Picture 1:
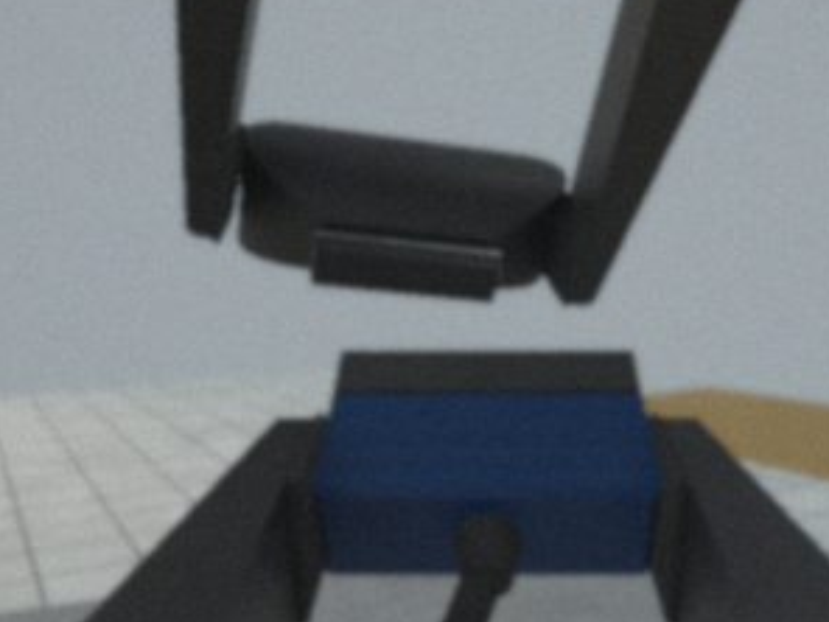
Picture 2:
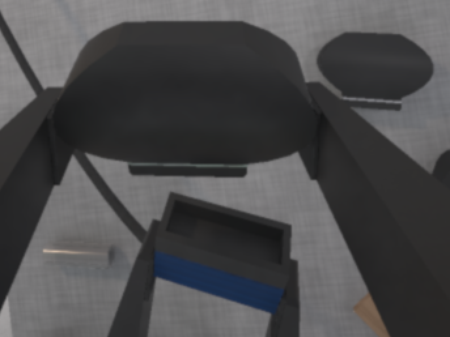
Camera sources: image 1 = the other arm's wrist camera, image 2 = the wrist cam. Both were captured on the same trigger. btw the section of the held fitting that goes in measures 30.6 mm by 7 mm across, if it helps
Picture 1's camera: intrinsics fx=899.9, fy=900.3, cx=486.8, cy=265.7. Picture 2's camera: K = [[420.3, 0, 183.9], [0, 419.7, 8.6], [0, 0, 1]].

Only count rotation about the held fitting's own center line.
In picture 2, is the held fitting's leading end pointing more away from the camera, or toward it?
away
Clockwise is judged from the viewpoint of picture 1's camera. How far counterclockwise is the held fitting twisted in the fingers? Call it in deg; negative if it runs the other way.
4
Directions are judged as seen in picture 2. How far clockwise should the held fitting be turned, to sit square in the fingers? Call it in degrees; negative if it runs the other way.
-4
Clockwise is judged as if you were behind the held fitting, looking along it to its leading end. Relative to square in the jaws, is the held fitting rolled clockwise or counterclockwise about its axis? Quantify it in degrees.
clockwise, 4°
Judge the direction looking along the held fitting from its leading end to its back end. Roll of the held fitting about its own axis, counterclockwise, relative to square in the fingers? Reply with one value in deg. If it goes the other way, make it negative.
4
